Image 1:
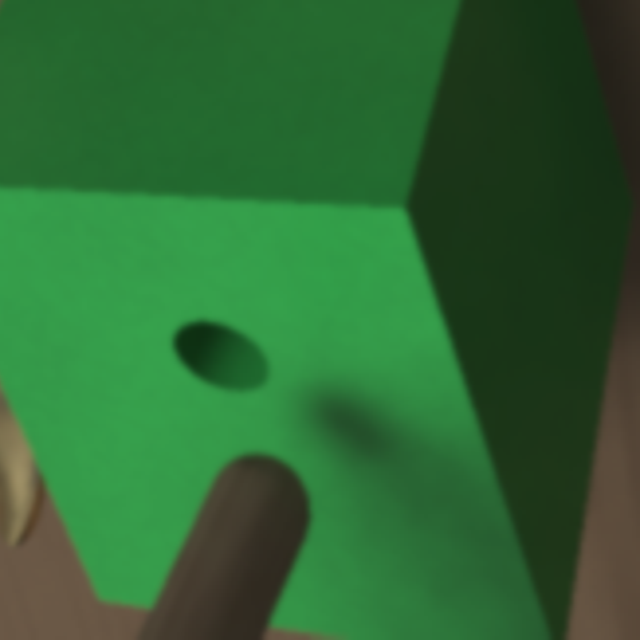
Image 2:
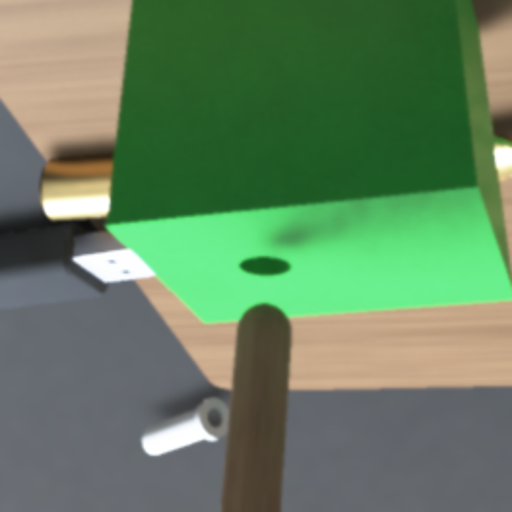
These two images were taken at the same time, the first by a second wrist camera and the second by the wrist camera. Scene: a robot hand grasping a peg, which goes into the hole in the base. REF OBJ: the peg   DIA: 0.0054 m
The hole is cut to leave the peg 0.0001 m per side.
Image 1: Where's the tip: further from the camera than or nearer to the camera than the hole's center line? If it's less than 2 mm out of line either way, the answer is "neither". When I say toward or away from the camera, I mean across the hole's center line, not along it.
neither
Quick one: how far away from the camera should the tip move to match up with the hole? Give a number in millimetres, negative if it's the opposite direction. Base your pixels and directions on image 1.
0.6
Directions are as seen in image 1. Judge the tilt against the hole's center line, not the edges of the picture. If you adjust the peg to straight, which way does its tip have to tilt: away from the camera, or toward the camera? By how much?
Toward the camera, 3 degrees
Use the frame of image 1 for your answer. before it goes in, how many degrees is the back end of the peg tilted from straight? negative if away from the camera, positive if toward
+3°
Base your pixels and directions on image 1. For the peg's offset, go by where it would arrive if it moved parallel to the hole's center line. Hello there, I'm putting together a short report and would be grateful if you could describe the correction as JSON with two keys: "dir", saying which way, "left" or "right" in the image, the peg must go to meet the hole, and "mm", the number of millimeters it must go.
{"dir": "left", "mm": 4.6}
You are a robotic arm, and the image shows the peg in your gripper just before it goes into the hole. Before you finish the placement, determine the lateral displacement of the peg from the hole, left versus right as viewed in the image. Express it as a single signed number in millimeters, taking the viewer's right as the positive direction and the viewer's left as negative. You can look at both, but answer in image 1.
+4.6 mm
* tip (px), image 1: (277, 469)
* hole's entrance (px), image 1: (220, 356)
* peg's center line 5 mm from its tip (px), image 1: (242, 545)
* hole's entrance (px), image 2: (265, 266)
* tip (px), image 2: (266, 303)
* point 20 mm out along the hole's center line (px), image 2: (261, 475)
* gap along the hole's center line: 5.6 mm
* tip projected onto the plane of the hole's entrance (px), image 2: (267, 249)
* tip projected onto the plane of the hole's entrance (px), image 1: (302, 383)
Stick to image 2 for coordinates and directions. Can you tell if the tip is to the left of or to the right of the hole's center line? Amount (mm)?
right, 0.2 mm
